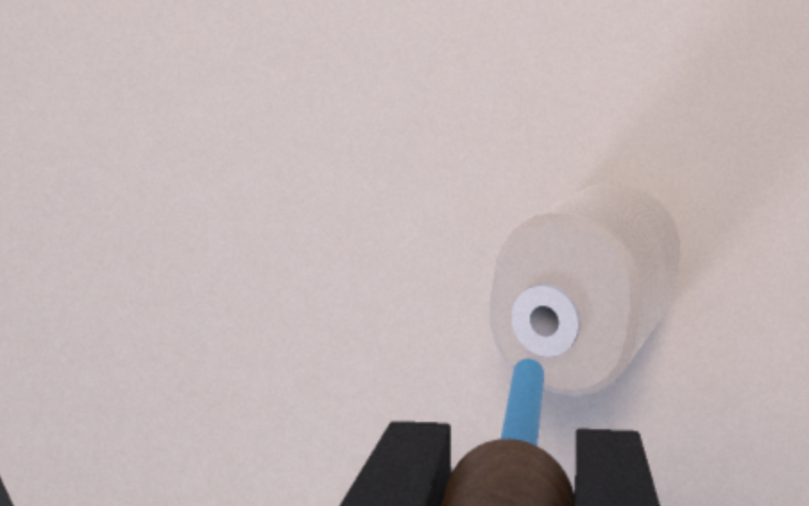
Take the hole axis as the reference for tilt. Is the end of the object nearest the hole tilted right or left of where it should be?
left
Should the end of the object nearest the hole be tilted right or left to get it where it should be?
right
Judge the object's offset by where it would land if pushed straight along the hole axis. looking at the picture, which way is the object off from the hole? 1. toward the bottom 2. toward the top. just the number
1
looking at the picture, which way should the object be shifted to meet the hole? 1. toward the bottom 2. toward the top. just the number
2
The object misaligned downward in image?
Yes
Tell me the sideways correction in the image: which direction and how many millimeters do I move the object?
Left, 1 mm
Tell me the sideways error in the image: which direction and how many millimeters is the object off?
Right, 1 mm
